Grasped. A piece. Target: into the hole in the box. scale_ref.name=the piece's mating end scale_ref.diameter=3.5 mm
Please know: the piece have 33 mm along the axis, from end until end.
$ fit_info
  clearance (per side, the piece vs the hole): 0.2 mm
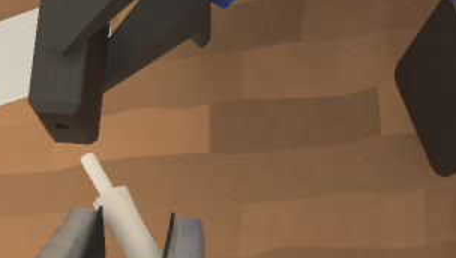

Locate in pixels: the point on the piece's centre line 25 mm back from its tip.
[138, 245]

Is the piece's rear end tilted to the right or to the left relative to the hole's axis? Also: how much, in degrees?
right, 33°

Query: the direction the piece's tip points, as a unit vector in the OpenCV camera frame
[-0.51, -0.85, 0.13]

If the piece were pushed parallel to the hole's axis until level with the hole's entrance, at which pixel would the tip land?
[94, 85]

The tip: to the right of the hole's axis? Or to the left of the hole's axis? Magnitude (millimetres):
right, 7.0 mm

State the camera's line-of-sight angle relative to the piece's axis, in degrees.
66°

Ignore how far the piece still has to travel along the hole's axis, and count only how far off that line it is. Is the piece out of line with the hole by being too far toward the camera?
Yes

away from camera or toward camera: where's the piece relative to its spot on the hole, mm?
toward camera, 30.7 mm

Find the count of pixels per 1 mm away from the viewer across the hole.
1.3

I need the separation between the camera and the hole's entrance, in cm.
19.9 cm

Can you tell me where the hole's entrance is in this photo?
[61, 126]
